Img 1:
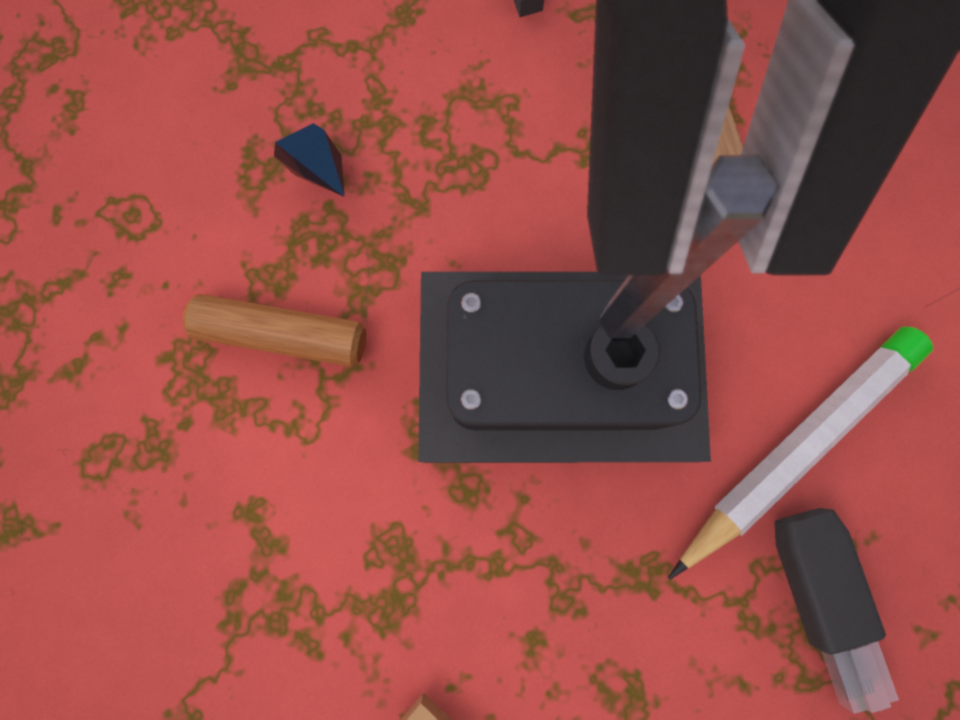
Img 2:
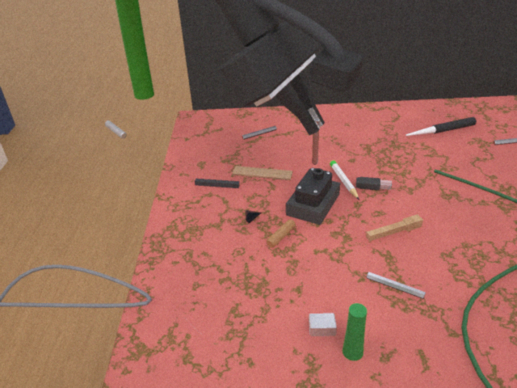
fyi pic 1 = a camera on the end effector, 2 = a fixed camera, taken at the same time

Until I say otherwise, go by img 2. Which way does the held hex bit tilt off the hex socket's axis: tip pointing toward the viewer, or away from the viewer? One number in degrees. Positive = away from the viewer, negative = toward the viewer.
0
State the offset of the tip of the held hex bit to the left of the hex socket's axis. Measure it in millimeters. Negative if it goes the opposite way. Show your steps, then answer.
Tip at x=314, y=163, hex socket at x=318, y=170
Gap along the axis ≈ 12.8 mm
Pushed straight in, it lands at x=314, y=171
Its miss has a component of 3.5 px to the left
Scale that way ≈ 0.79 px/mm
Offset = 3.5 / 0.79 = 4.4 mm
So: 4.4
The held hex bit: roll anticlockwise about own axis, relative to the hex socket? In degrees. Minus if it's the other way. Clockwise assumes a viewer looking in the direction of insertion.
0
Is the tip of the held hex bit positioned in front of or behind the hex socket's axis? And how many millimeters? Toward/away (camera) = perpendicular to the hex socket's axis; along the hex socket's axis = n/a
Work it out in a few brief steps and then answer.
Img 2: tip at x=314, y=163, hex socket at x=318, y=170
Img 1: tip at x=618, y=320, hex socket at x=625, y=350
Let g be the gap along the axis, d the offset away from img 2's camera, and s the offset to the right in img 2
s ≈ -4.4 mm
In img 2 it looks 9.3 mm out along the axis: 0.83 g + 0.56 d = 9.3
In img 1 it looks 2.6 mm out along the axis: 0.27 g + 0.91 d - 0.31 s = 2.6
Solving: g = 12.9 mm, d = -2.5 mm
So: 2.5 mm in front
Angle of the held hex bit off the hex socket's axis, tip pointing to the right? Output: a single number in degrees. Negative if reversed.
0
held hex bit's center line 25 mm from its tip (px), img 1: x=651, y=285
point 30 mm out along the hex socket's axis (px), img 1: x=664, y=317
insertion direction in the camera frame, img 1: [0.00, 0.16, 0.99]
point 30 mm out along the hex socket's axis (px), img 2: x=318, y=150
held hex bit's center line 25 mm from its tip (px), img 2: x=315, y=146
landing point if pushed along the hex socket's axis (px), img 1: x=606, y=334
